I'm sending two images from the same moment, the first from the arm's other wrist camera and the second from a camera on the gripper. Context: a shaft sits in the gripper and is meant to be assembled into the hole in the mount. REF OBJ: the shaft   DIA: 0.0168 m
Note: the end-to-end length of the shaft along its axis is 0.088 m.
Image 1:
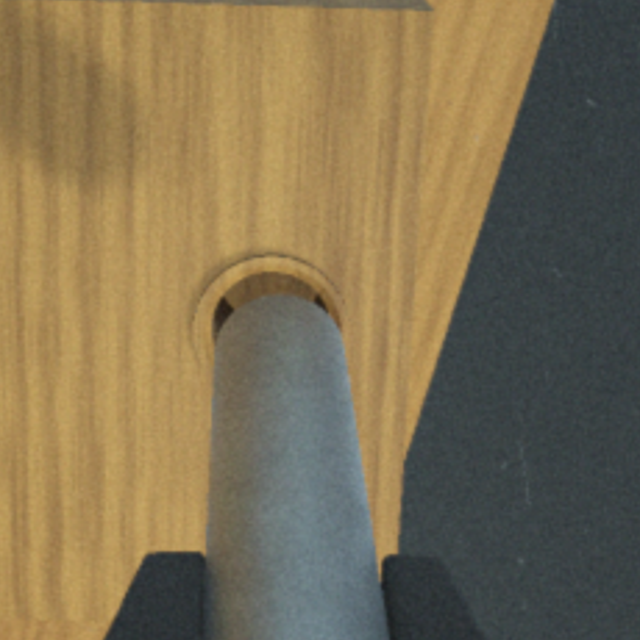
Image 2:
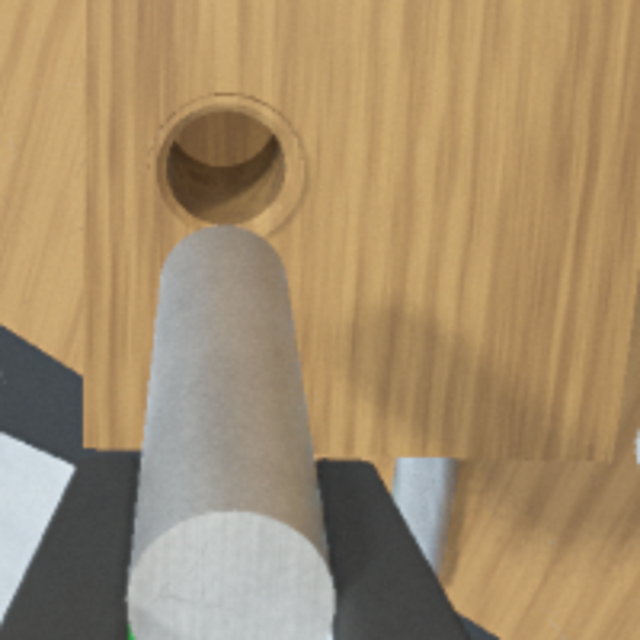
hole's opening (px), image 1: (271, 332)
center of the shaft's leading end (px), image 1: (279, 356)
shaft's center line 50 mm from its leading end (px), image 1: (289, 536)
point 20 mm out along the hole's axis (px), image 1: (272, 376)
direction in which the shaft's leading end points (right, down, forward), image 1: [-0.01, -0.43, 0.90]
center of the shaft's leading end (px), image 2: (223, 286)
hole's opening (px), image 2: (226, 171)
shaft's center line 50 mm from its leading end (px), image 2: (227, 430)
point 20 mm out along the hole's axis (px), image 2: (228, 211)
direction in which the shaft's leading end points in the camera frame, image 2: [0.01, -0.35, 0.94]
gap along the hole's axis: 32 mm
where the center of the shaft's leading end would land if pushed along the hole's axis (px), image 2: (220, 214)
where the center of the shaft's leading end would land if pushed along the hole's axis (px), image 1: (277, 288)
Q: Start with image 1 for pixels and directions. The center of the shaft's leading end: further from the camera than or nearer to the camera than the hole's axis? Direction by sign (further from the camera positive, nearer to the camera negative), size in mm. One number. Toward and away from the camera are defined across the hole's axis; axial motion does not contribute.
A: -7
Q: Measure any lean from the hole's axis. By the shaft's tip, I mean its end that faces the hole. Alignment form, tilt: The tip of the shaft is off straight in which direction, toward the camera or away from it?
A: The tip is off straight by 3° toward the camera.
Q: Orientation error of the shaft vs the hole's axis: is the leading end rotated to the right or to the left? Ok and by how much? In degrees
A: 0°
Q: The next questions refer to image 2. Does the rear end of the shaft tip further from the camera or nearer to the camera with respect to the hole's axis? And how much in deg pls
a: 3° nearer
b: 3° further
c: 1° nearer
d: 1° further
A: a
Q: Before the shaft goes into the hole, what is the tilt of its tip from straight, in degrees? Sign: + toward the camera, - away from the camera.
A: -3°
